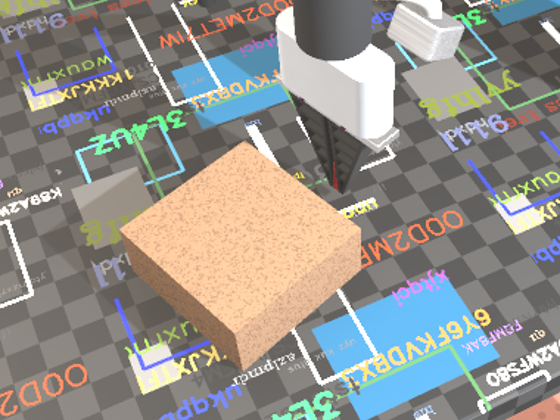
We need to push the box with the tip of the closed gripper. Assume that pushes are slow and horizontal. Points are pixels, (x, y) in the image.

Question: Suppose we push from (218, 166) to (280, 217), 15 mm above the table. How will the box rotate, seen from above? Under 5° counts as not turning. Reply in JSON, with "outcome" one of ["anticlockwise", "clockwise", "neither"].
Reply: {"outcome": "clockwise"}
